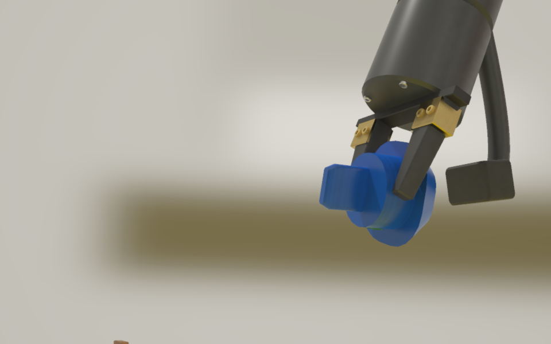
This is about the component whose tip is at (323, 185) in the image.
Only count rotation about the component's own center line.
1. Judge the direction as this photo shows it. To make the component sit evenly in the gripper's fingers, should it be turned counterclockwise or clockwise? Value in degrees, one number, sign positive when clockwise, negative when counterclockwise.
-15

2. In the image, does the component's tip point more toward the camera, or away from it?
toward

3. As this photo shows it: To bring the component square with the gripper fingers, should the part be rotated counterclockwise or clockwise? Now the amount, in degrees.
15° counterclockwise

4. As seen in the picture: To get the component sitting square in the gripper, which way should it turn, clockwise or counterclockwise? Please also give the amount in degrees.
15° counterclockwise
